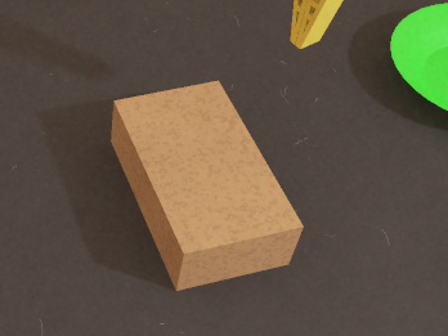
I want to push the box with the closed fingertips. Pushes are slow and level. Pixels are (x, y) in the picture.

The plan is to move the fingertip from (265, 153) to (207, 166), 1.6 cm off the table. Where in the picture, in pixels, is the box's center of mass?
(198, 180)

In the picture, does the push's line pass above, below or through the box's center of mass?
Above it

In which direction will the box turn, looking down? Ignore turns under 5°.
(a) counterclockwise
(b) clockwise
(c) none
a
